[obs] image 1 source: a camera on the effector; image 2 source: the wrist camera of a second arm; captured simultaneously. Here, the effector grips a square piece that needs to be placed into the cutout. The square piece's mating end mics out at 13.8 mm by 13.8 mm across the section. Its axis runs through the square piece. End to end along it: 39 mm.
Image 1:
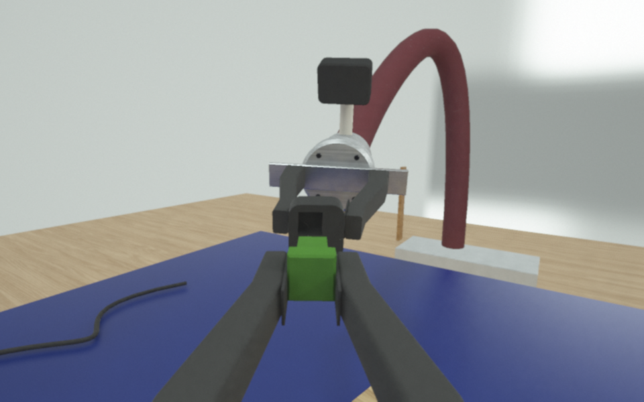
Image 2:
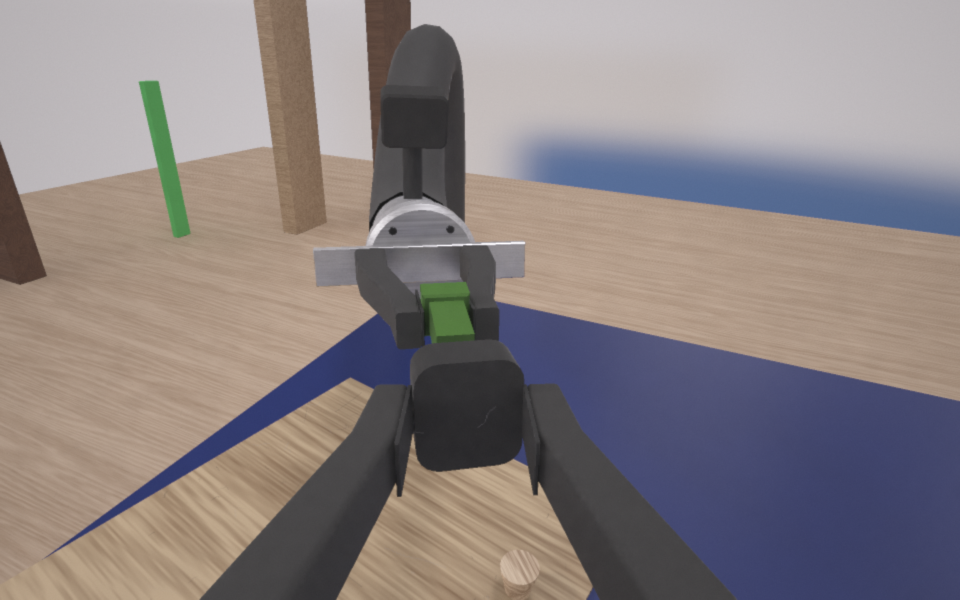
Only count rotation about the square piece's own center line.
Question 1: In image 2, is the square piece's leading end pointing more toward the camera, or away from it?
Toward
